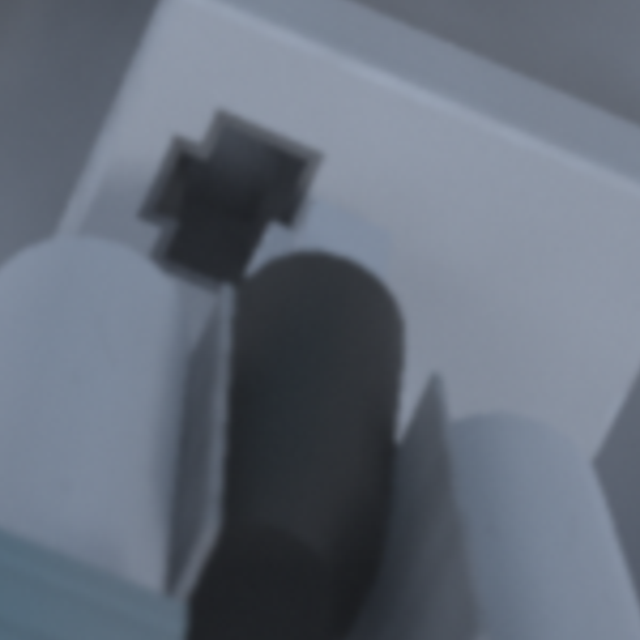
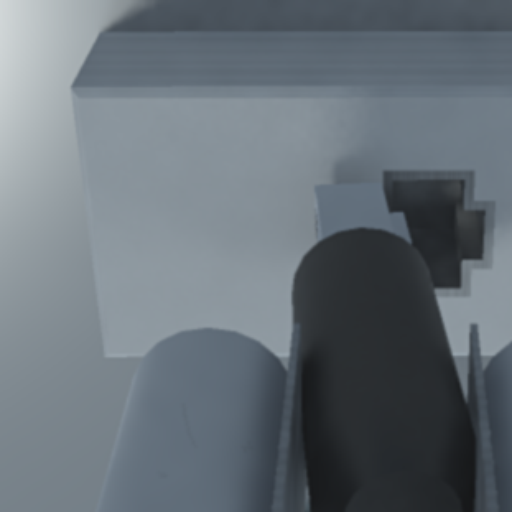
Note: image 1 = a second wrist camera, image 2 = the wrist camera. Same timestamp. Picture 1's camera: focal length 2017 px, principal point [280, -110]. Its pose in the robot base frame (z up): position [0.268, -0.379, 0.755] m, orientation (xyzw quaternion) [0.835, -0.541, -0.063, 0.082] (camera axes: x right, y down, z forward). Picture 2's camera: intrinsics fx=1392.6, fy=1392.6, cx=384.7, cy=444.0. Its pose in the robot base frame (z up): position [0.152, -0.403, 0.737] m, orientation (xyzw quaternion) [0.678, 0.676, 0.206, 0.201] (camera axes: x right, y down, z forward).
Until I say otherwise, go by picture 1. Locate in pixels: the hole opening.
[234, 209]
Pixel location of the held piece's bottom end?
[323, 277]
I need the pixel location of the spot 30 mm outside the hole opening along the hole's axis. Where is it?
[217, 378]
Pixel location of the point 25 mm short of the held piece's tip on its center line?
[292, 414]
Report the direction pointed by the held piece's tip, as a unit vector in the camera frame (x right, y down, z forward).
[0.10, -0.17, 0.98]
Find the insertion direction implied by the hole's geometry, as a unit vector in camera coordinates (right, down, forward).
[0.02, -0.21, 0.98]
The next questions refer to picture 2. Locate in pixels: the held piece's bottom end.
[348, 236]
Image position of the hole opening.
[427, 235]
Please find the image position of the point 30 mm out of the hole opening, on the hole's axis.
[439, 385]
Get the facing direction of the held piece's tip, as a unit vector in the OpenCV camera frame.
[-0.10, -0.55, 0.83]
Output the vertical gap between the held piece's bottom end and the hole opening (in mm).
2.9 mm
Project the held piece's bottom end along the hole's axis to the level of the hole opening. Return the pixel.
[349, 224]
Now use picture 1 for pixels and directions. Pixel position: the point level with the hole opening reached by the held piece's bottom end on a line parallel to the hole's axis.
[322, 263]
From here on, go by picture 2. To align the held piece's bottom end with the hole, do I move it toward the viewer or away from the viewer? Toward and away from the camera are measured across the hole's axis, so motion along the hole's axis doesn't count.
Away
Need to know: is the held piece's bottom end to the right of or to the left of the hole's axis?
Left
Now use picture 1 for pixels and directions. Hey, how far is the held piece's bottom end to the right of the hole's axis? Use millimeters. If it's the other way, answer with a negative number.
7.1
